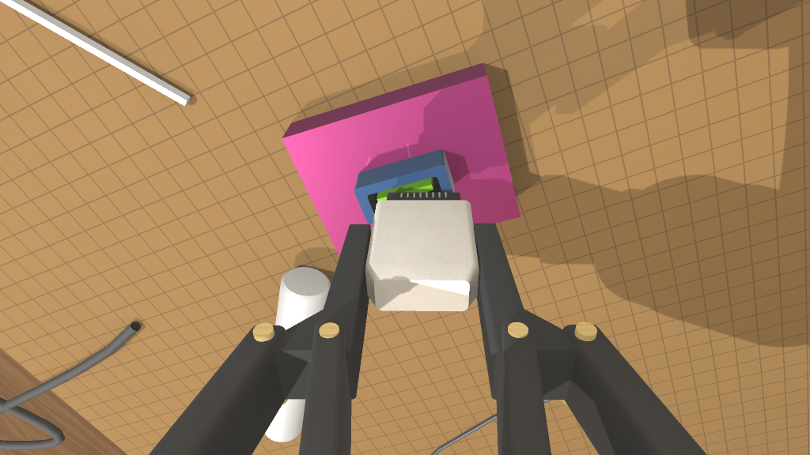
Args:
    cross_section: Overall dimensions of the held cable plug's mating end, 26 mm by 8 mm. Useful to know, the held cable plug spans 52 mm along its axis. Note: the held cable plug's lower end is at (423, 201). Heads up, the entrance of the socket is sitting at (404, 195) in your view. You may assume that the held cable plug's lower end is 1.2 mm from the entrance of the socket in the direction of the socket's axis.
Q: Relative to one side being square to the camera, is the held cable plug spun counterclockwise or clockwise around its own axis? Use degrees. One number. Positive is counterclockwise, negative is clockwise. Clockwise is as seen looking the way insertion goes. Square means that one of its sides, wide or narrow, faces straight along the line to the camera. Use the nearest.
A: 1
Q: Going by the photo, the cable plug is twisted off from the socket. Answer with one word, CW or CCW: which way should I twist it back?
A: CCW
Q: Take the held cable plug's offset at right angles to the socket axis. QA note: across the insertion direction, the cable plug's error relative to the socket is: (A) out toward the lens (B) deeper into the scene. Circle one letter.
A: B
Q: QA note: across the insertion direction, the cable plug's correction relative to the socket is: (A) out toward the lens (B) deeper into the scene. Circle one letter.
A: A
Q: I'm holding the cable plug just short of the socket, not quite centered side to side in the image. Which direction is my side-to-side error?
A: Rightward.
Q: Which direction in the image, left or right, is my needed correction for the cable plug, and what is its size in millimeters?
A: Left, 6.8 mm
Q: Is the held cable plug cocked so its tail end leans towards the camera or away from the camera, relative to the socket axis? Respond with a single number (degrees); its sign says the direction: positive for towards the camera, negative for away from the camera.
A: 0
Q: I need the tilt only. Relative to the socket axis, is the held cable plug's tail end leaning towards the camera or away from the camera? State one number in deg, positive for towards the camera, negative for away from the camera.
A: 0
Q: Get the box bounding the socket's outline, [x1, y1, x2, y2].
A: [366, 176, 443, 214]
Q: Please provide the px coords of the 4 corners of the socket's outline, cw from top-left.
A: (366, 195), (436, 176), (443, 196), (374, 214)
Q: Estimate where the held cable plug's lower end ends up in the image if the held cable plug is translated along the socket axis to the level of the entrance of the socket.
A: (423, 199)
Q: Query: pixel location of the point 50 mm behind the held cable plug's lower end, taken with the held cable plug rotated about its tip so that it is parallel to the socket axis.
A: (423, 291)
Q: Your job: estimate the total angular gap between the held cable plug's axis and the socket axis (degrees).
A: 1°
